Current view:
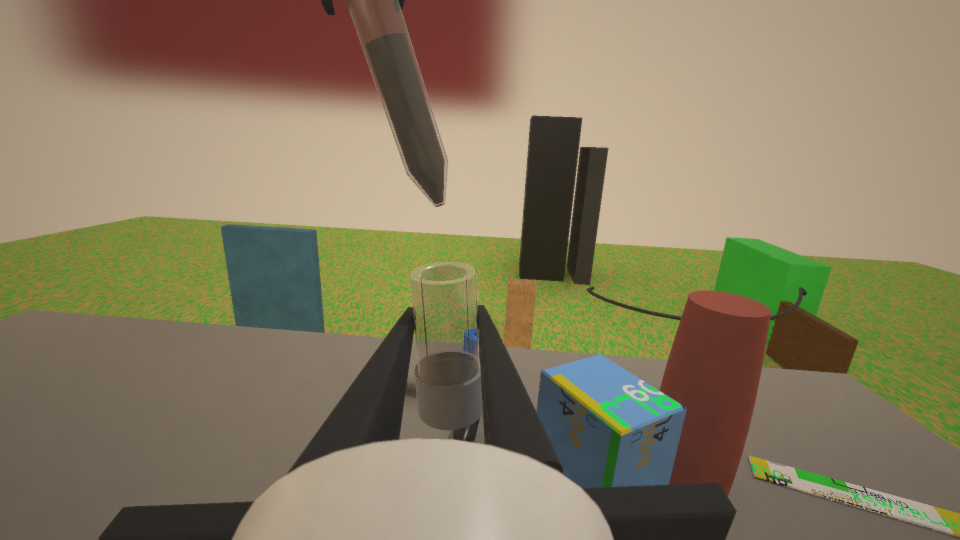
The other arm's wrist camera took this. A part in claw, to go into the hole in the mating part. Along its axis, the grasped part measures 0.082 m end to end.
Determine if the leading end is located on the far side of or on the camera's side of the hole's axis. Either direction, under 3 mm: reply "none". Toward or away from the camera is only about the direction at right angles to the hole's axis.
camera's side

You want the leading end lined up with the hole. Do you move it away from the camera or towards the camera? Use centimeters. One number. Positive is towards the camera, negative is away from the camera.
-0.7

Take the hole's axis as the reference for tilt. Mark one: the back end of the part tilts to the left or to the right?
left

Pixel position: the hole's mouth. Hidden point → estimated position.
(443, 272)

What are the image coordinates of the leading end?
(440, 205)

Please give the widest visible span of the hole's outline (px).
46 px

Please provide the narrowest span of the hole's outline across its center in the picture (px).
15 px

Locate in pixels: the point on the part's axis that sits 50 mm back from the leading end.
(379, 23)

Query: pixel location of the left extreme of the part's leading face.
(435, 206)

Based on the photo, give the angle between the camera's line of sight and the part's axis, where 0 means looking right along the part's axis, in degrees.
81 deg

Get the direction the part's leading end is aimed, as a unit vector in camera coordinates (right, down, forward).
[0.28, 0.90, 0.34]

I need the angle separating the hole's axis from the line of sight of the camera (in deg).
70 deg

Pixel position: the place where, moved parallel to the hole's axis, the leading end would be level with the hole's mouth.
(444, 279)

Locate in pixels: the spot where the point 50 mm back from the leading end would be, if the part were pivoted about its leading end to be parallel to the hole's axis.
(429, 15)
